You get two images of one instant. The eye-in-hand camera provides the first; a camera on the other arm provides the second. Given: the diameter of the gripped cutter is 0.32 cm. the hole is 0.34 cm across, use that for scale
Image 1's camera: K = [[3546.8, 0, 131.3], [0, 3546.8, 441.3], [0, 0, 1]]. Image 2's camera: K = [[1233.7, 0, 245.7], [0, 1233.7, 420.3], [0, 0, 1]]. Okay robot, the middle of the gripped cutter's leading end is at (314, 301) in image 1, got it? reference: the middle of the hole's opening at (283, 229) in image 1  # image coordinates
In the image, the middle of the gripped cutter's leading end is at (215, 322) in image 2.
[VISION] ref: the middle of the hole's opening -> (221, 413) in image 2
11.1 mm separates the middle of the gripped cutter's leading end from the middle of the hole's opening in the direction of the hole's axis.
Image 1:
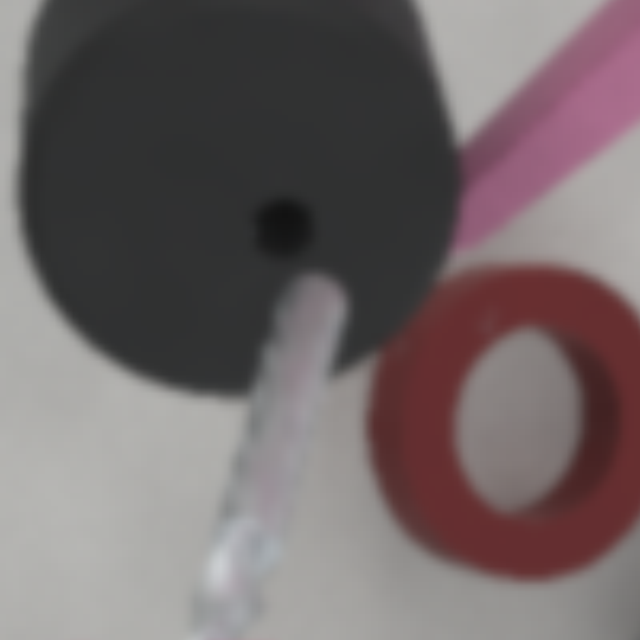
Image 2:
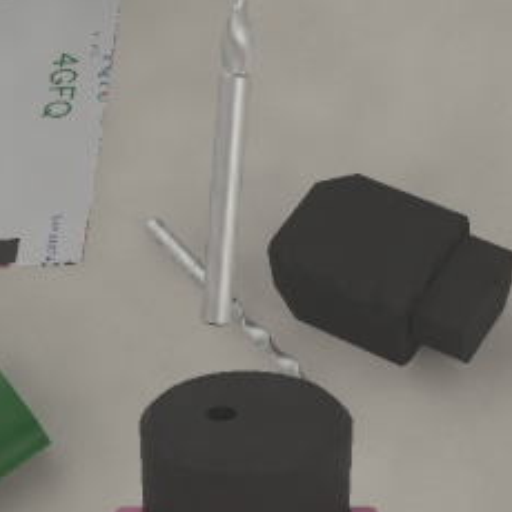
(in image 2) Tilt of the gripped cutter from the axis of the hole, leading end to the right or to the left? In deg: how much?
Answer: left, 5 deg
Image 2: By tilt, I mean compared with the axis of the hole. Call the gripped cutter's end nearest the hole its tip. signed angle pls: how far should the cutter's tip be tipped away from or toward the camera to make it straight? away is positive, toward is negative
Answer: +10°
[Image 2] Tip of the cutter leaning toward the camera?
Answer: Yes
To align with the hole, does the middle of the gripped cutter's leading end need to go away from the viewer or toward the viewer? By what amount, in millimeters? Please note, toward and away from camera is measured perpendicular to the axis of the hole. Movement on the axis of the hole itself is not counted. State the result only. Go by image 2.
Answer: away, 0.9 mm
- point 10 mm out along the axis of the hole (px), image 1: (293, 301)
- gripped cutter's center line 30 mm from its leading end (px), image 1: (226, 615)
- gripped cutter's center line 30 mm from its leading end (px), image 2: (239, 18)
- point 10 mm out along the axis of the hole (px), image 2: (220, 328)
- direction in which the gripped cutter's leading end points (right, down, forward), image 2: [-0.08, 0.95, 0.31]
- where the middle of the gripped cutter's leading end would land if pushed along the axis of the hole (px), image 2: (217, 417)
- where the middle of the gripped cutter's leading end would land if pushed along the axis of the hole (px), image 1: (302, 222)
